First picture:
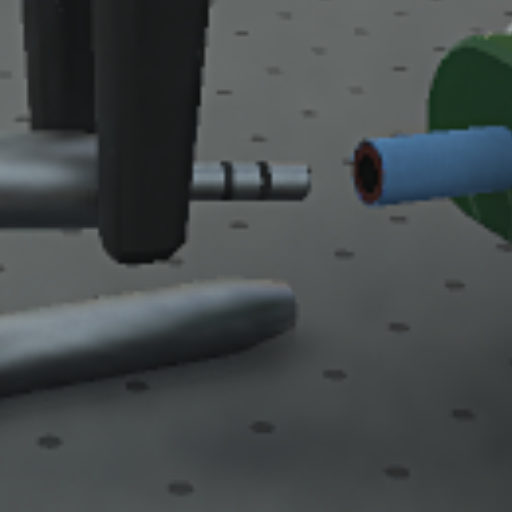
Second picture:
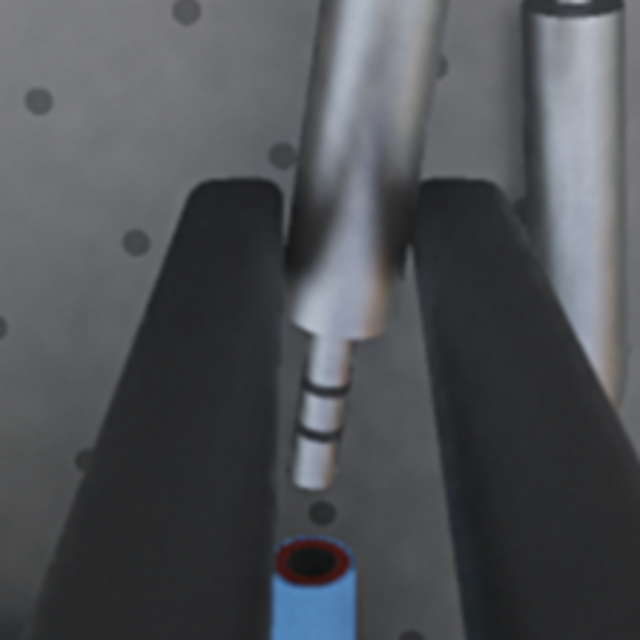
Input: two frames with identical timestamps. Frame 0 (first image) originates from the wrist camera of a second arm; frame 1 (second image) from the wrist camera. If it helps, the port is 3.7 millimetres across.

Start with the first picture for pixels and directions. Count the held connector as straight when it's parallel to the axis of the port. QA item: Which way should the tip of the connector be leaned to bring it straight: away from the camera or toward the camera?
The tip should be leaned 6° away from the camera.
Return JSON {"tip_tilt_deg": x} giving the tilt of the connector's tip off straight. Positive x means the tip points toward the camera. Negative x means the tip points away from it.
{"tip_tilt_deg": 6}
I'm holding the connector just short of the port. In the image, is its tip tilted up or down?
Down
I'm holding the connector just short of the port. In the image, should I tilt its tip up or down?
Up
